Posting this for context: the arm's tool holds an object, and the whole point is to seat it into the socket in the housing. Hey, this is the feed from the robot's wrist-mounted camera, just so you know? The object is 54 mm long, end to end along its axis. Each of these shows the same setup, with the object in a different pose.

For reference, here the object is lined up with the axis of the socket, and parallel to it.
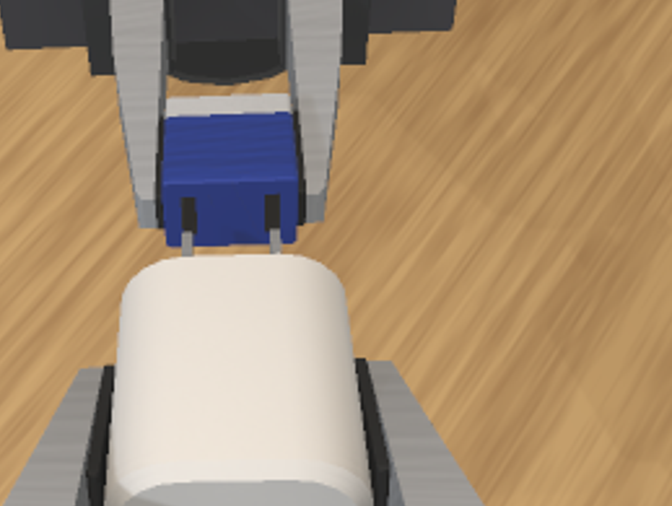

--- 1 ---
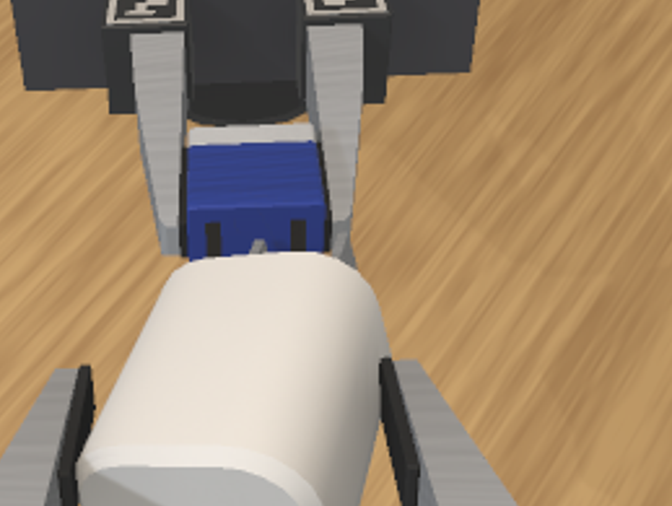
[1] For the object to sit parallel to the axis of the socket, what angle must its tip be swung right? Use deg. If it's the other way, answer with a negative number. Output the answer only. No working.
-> -16
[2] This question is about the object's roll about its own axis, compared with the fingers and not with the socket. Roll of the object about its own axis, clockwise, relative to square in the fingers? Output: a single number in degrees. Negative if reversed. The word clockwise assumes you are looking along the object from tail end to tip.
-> -15
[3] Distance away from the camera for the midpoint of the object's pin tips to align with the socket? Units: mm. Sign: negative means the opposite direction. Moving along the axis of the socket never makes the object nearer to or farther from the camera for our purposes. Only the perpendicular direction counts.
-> +0.2
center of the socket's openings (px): (255, 240)

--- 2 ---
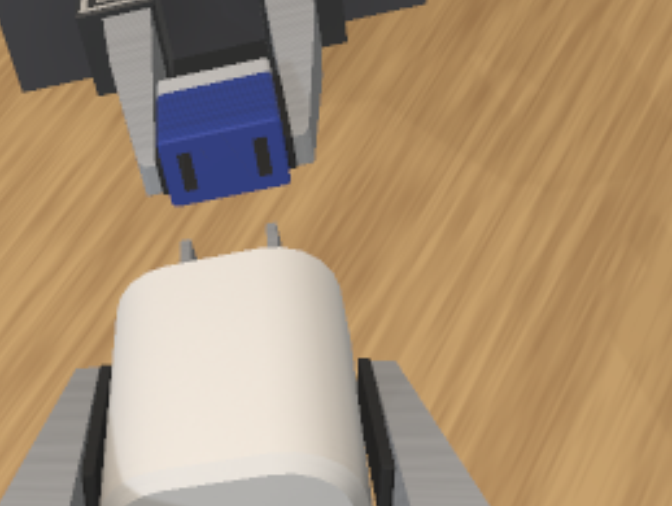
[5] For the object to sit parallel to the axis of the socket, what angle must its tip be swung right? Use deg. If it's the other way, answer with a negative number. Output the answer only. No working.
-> -3
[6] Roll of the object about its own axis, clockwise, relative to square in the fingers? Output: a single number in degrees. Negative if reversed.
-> -12
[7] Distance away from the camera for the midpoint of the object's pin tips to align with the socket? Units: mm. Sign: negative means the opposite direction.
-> +0.4
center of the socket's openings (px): (225, 164)

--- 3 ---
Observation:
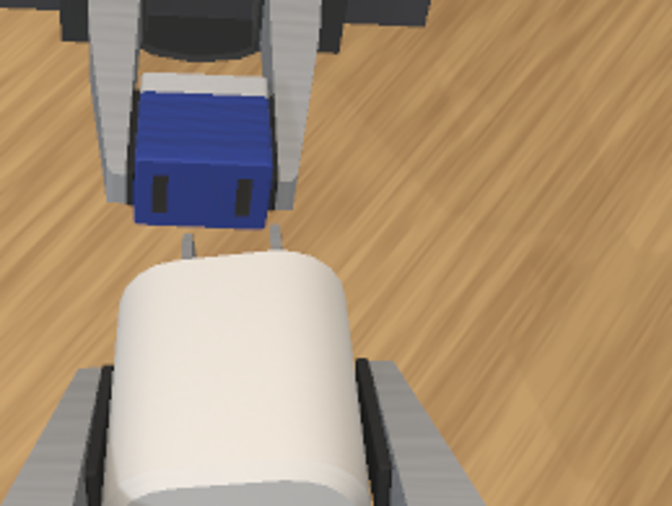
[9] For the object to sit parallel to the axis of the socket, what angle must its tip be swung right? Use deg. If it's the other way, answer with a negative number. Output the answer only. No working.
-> 0
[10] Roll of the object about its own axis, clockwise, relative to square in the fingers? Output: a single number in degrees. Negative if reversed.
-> -6
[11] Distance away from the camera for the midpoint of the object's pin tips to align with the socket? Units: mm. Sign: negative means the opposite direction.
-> -2.5
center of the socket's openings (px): (201, 196)

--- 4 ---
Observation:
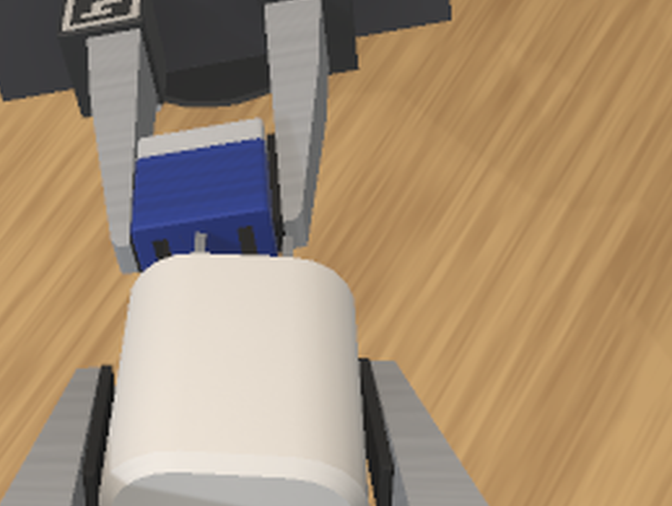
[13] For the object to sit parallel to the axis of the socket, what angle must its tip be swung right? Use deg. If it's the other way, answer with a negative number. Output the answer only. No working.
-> -3
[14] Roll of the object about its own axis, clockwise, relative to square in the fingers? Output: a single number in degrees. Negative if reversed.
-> +3
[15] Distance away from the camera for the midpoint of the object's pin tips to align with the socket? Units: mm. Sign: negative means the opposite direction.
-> +0.6
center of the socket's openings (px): (206, 252)

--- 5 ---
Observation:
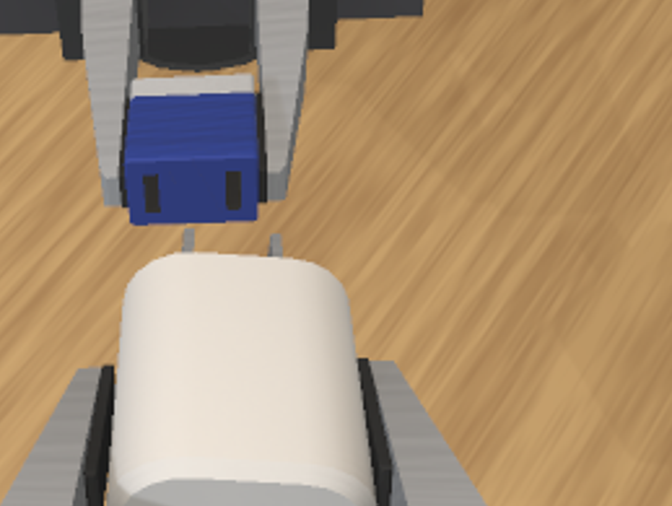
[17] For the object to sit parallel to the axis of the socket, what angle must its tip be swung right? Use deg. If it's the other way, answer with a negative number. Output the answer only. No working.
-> 0
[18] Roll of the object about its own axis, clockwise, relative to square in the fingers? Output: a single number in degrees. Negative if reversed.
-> +7
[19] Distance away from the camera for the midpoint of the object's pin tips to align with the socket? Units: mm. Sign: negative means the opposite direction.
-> -1.0
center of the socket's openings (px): (192, 192)

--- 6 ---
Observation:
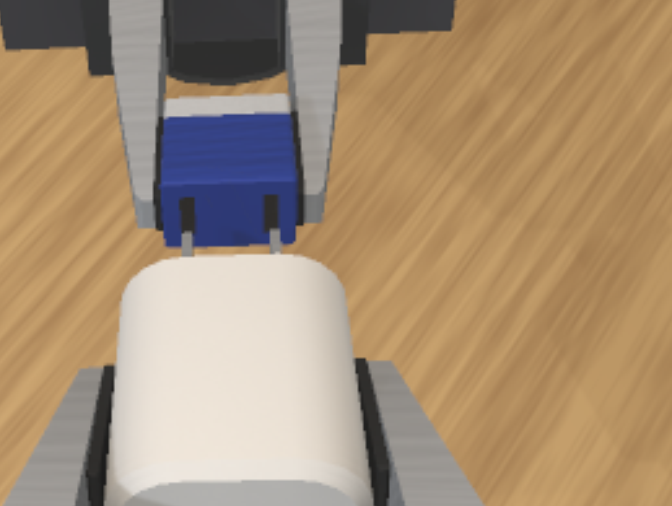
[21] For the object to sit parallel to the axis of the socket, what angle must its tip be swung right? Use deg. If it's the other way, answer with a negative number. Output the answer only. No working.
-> 0
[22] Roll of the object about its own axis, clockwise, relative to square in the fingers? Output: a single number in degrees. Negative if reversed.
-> 0
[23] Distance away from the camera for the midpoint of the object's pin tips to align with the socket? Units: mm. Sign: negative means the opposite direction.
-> -0.1
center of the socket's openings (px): (229, 215)

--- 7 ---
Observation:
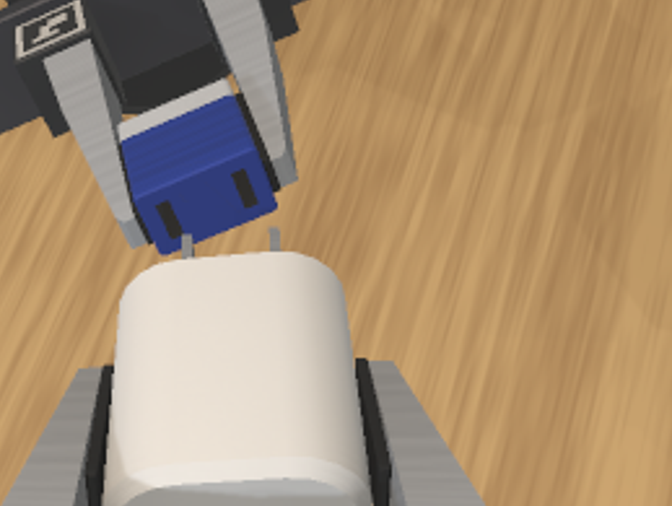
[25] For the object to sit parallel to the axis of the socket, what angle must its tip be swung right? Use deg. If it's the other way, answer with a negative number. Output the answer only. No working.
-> -10
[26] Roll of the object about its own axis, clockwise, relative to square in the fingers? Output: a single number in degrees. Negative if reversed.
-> -4
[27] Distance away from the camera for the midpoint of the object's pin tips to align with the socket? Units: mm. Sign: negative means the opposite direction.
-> +0.3
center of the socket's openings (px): (207, 204)
